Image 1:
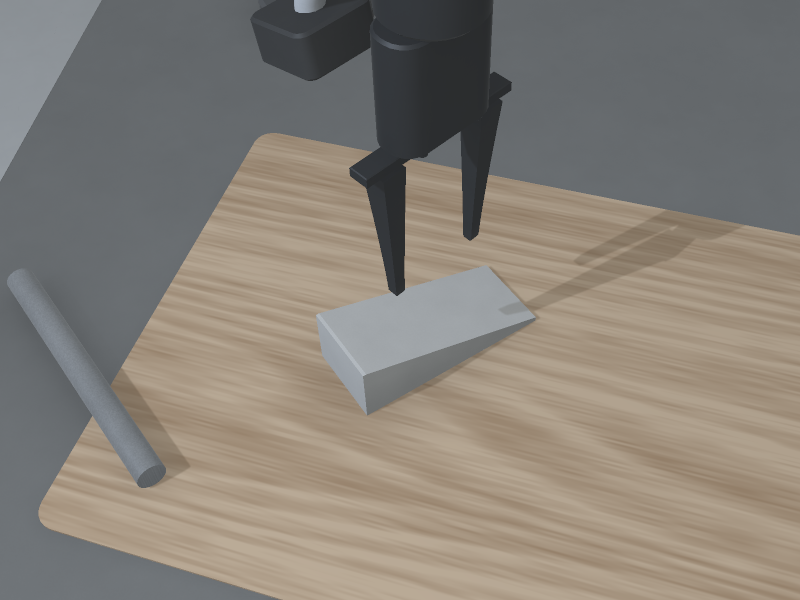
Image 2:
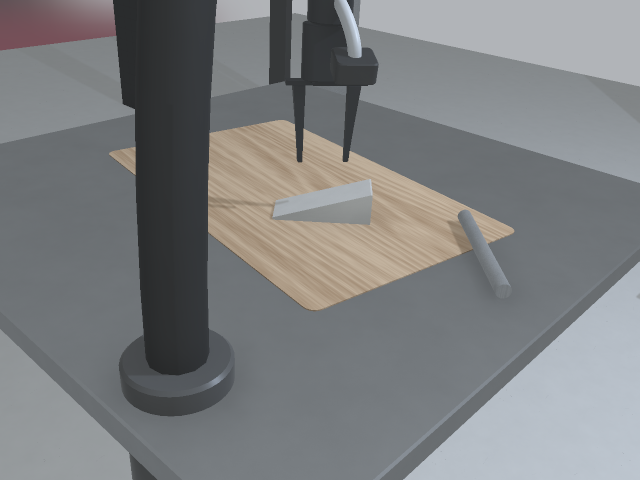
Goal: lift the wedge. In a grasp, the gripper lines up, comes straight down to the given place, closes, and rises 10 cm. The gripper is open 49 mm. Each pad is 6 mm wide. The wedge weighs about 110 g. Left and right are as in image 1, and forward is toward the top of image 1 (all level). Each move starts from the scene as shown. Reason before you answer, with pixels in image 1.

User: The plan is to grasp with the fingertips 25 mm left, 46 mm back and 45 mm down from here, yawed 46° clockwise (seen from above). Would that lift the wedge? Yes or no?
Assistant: Open fingertips: (344, 382) and (435, 384)
Their height above the table: 22 mm
Way in: clear.
The fingers overlap it by 16 mm from their tips.
They only catch its edge, so the first finger pushes it aside.
Answer: No

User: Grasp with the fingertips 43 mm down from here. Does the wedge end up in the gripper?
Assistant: Open fingertips: (403, 337) and (465, 289)
Their height above the table: 24 mm
Way in: a finger hits the wedge at (394, 334).
Answer: No

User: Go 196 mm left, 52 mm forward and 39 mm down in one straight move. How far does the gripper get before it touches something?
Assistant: Path of the gripper's tip: (434, 263) to (103, 247)
Height above the table: 67 mm to 28 mm
Nothing is in the way.
Answer: All the way

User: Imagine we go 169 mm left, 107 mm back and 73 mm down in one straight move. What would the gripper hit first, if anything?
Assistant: Path of the gripper's tip: (434, 263) to (117, 515)
Height above the table: 67 mm to -6 mm
After 85 mm, a finger hits the wedge at (339, 334).
Answer: The wedge
